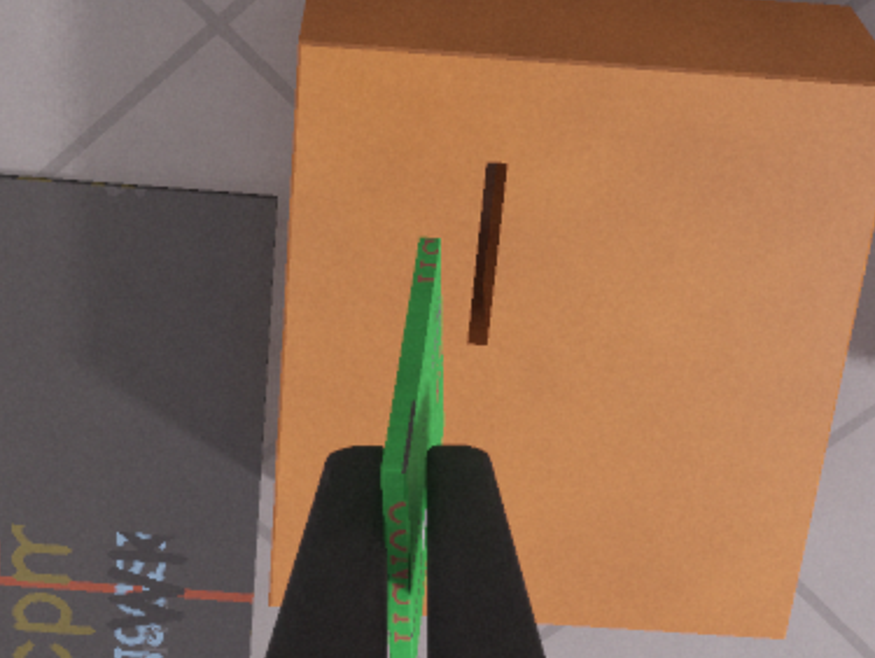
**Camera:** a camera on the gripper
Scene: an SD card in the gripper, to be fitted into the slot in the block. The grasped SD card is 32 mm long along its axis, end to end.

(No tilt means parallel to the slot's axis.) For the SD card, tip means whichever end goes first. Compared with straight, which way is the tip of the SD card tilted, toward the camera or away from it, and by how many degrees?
Toward the camera, 5°
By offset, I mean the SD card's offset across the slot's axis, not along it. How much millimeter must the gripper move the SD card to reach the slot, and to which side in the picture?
6.3 mm to the right
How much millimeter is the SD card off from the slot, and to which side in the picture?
6.3 mm to the left
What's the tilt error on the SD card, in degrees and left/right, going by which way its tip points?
6° right
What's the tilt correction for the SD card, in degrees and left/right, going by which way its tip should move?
6° left
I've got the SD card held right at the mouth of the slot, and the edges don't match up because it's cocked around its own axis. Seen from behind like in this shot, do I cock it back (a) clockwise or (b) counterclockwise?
a
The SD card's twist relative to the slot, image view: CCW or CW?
CCW
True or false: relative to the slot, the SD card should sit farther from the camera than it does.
True
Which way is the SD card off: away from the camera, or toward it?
toward
